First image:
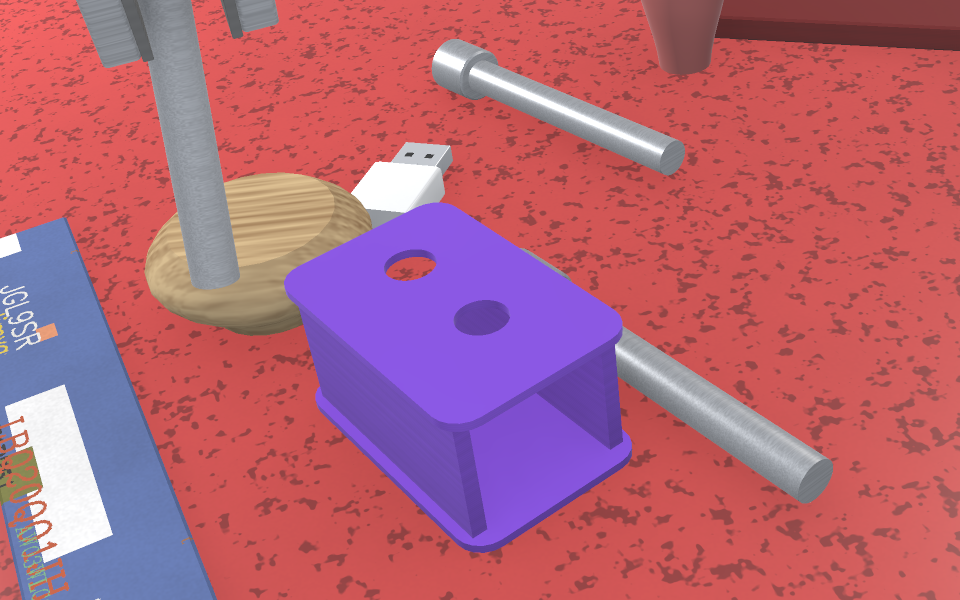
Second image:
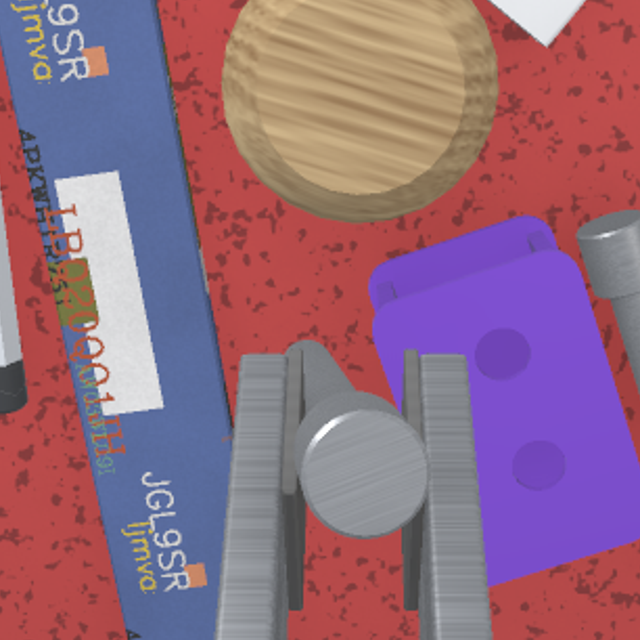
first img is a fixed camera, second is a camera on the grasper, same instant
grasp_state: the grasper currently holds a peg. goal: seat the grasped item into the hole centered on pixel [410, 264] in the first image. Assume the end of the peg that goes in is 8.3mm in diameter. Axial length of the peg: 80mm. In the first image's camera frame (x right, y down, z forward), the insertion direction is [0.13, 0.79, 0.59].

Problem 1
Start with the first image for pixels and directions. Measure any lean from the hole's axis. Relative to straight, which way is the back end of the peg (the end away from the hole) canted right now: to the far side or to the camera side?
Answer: Far side

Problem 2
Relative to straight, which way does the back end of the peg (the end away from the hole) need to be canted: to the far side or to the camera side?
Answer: Camera side

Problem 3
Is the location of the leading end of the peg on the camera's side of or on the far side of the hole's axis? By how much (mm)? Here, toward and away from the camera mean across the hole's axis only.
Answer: camera's side, 1.0 mm

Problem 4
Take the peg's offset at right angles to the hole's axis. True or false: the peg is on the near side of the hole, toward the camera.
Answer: True

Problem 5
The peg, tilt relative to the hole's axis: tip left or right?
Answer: left
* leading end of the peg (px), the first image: [215, 279]
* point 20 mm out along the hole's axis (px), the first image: [391, 169]
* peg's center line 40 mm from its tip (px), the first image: [173, 50]
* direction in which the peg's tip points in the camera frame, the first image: [0.08, 0.90, 0.42]
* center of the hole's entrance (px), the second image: [502, 354]
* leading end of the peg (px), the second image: [307, 364]
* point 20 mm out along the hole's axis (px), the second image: [518, 395]
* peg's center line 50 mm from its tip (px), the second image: [337, 420]
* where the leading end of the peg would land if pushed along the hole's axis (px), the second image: [308, 350]
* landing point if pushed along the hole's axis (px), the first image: [226, 314]

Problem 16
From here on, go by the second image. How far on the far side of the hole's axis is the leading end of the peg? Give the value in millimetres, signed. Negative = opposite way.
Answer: -6.4

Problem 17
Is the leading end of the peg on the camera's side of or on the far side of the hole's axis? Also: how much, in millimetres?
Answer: camera's side, 6.4 mm
